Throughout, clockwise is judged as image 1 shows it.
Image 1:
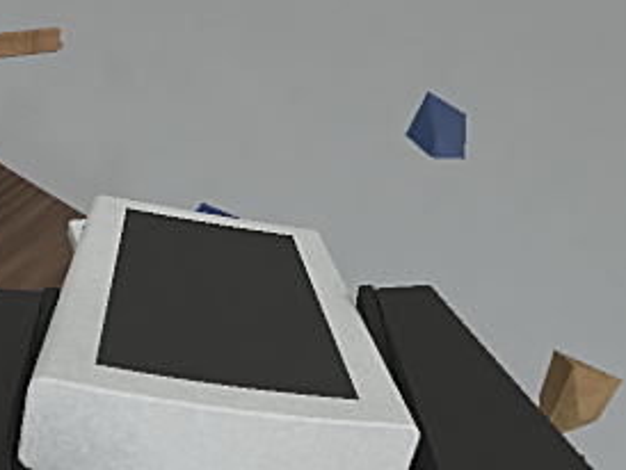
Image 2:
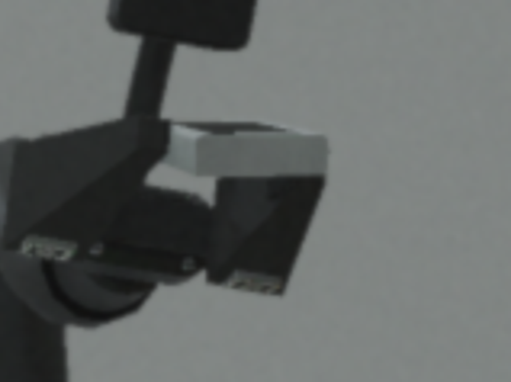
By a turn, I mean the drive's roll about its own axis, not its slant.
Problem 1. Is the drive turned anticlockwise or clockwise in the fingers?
Clockwise
